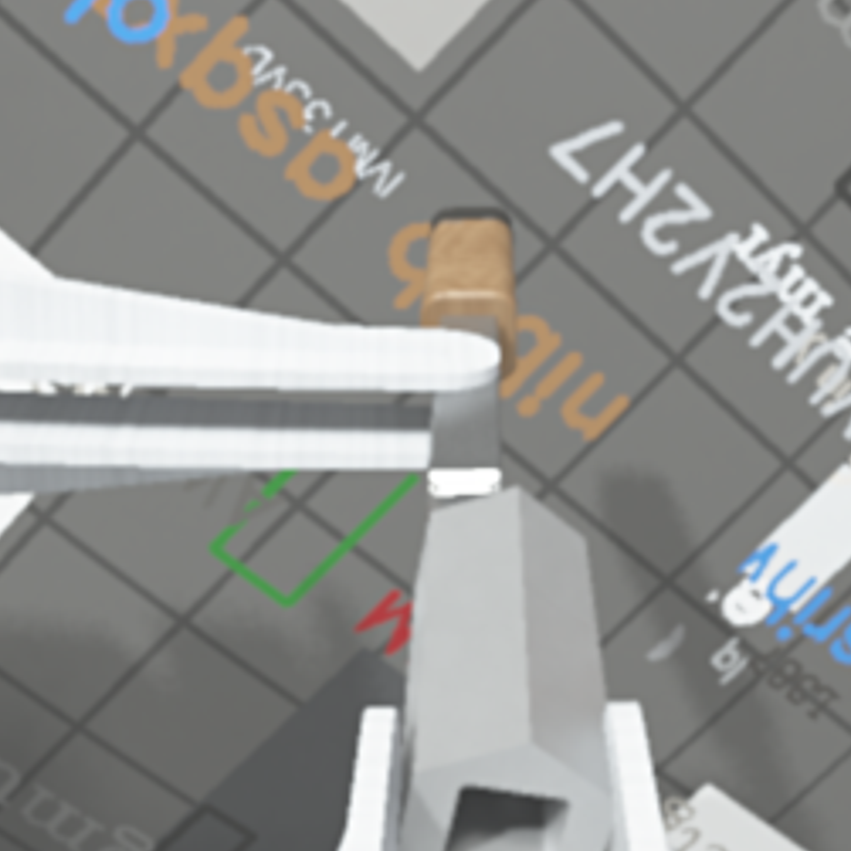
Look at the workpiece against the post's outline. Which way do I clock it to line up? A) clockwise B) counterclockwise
B
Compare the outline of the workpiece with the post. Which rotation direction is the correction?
Counterclockwise
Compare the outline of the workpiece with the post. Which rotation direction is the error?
Clockwise
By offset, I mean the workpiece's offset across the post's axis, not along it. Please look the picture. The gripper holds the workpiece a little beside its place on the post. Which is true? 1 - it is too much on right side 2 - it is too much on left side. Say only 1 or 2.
1
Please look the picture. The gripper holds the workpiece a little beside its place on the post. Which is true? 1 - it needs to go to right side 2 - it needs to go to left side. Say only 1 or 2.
2
